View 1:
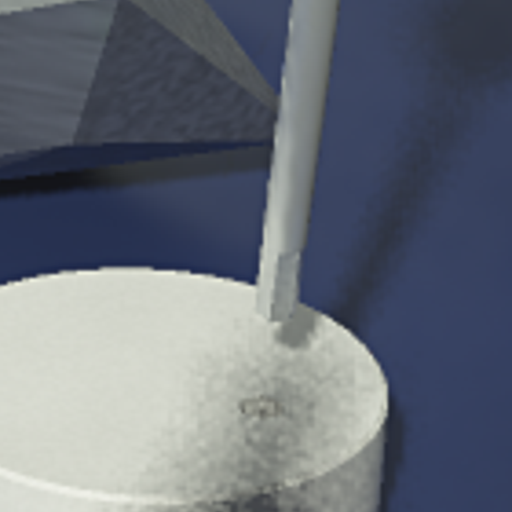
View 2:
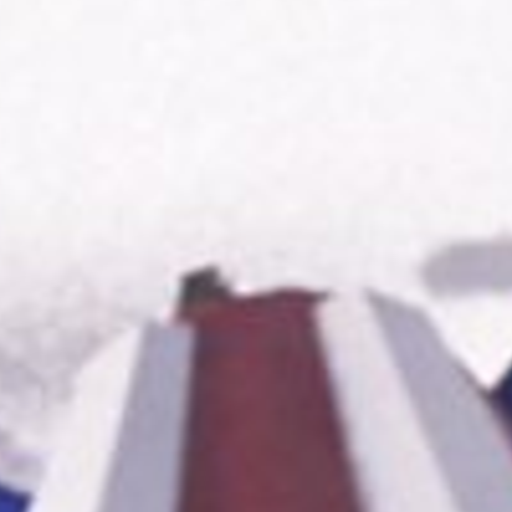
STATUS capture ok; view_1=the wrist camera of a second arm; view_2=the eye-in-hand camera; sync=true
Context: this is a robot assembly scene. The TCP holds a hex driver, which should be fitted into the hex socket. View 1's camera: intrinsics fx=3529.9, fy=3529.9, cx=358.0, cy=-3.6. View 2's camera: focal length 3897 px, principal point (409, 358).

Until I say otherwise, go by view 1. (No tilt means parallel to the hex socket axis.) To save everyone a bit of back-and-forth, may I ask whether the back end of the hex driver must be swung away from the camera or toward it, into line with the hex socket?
Away
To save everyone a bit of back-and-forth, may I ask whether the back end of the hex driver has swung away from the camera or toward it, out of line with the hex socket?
Toward
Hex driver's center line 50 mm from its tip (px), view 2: (277, 407)
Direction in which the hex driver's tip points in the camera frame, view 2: [-0.05, -0.10, 0.99]
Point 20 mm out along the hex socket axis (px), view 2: (337, 277)
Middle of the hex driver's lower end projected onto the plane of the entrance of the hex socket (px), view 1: (268, 412)
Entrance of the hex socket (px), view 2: (211, 301)
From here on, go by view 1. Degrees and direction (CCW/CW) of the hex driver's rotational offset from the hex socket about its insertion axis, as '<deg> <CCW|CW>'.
18.3 CW
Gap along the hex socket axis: 11.2 mm
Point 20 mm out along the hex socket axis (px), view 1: (275, 221)
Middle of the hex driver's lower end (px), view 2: (266, 305)
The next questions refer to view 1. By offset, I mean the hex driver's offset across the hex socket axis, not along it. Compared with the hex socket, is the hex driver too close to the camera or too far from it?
Too close
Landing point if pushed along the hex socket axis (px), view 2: (198, 317)
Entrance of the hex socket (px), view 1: (261, 407)
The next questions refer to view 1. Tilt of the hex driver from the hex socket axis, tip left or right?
Left
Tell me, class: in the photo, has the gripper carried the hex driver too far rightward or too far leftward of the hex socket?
It has carried it too far rightward.
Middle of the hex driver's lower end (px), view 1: (275, 309)
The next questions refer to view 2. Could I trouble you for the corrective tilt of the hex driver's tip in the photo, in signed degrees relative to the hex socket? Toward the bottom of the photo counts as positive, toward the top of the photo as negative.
+4.8°
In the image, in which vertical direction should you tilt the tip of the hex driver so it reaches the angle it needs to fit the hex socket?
Down
